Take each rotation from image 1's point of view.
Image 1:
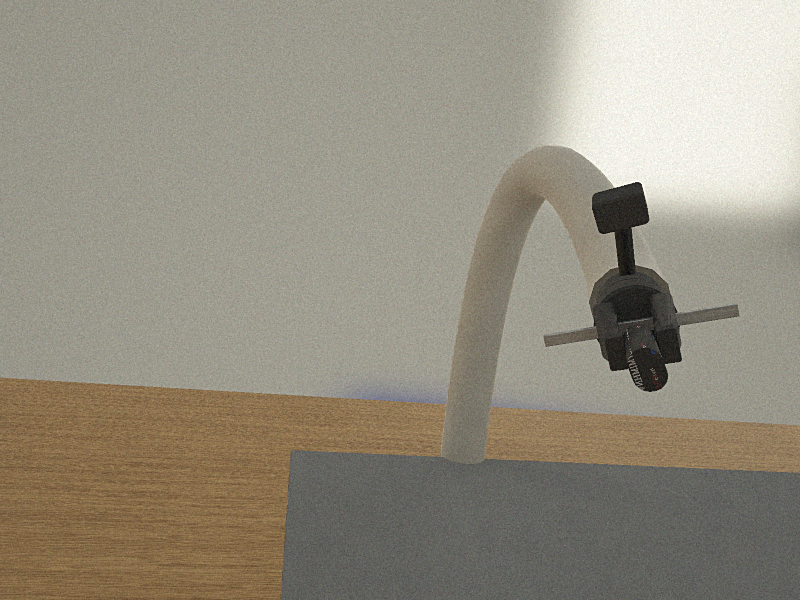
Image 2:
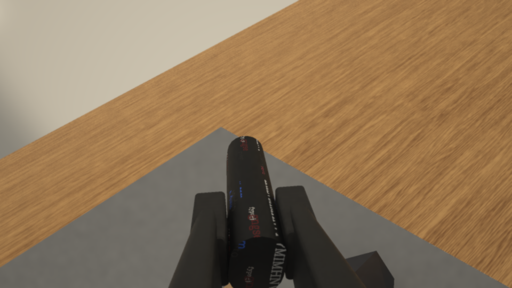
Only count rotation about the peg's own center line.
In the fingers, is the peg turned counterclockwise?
yes
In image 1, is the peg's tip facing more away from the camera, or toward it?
toward
